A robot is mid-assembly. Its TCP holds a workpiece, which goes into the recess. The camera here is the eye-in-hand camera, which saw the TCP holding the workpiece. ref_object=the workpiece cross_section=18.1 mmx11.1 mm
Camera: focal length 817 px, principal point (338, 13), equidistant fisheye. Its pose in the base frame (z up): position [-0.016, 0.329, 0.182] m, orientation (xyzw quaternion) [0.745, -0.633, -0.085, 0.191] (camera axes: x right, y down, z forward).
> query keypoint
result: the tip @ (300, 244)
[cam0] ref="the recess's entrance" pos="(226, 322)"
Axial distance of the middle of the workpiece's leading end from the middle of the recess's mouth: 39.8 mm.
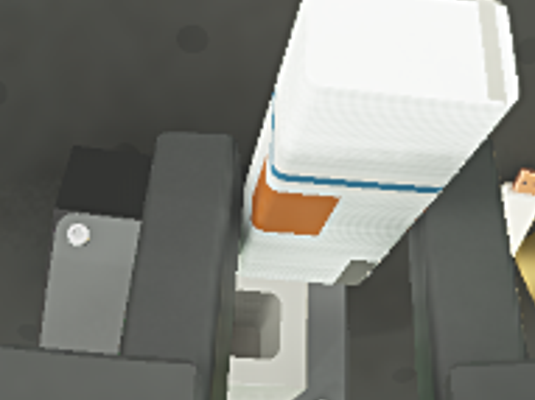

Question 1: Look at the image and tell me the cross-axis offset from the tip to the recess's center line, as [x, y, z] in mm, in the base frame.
[-1.4, 6.5, 2.2]
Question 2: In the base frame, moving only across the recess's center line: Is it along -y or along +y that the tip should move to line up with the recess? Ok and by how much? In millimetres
6.5 mm +y
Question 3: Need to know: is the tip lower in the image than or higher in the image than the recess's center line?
Higher
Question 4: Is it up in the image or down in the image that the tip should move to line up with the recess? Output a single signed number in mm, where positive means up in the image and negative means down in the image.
-2.6
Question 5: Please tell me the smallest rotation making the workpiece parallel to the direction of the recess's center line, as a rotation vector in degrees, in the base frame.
[0, 0, 0]
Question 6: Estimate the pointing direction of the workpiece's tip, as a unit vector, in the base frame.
[-0.85, 0.00, -0.53]
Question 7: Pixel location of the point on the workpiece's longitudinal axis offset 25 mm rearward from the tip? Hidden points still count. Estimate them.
(339, 174)
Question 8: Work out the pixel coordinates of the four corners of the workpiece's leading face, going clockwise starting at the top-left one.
(237, 202), (362, 213), (363, 286), (233, 276)
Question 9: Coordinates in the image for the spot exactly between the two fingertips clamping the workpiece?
(324, 164)
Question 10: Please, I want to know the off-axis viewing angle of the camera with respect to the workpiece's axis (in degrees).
21
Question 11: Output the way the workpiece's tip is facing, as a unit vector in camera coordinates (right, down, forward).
[-0.22, 0.56, 0.80]
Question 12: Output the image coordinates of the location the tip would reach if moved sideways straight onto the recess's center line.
(253, 258)
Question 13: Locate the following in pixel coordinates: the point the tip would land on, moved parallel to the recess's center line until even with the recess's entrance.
(262, 311)
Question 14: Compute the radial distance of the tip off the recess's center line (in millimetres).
7.0
